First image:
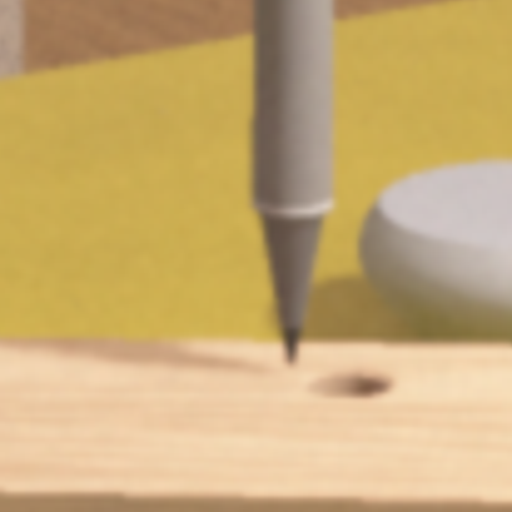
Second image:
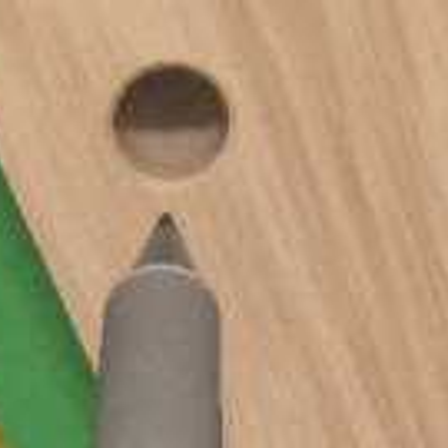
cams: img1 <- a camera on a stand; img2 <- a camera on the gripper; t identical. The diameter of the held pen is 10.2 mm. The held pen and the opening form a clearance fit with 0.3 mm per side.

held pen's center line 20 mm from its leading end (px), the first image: (291, 213)
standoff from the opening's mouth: 1.3 mm
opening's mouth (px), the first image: (347, 383)
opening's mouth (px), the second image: (171, 127)
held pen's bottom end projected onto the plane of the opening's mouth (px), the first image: (291, 373)
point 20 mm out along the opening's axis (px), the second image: (171, 217)
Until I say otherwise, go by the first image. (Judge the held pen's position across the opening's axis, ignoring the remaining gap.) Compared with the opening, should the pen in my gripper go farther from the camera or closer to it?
It should go closer to the camera.
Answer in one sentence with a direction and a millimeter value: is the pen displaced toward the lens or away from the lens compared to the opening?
It is displaced 3.8 mm away from the lens.
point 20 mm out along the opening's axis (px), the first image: (348, 233)
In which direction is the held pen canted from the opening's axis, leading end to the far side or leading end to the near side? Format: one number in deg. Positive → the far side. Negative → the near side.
-1
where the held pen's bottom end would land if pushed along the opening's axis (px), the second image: (165, 211)
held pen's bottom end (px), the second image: (165, 217)
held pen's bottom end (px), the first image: (291, 363)
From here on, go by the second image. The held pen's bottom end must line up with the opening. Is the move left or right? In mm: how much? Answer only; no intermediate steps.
0.5 mm right
